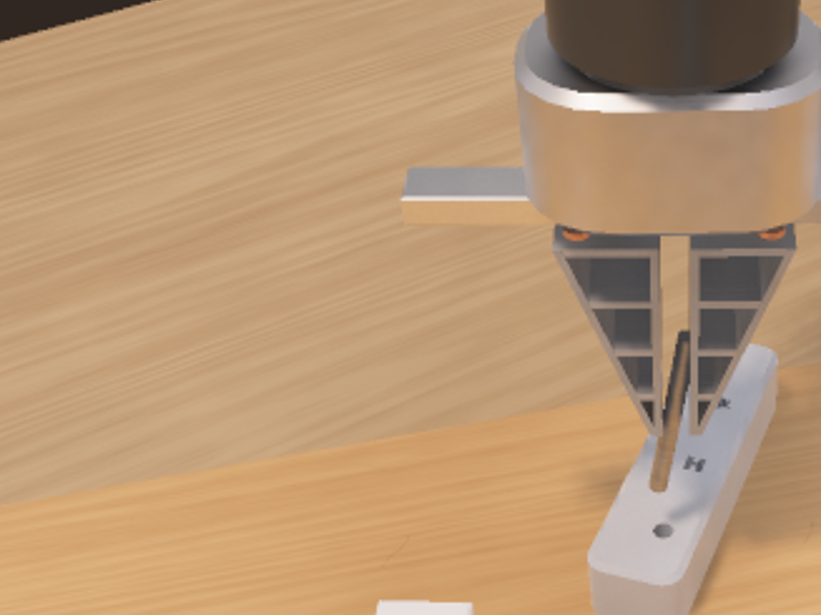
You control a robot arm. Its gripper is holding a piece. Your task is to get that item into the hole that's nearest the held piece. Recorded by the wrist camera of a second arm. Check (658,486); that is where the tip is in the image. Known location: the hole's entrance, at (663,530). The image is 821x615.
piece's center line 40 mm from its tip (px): (685,347)
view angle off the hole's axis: 43 deg
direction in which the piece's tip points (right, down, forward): [-0.16, 0.69, 0.71]

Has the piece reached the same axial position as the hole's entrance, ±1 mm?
no
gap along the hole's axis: 14.0 mm
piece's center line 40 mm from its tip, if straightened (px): (652,345)
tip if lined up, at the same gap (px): (661,487)
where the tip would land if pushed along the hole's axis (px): (659,529)
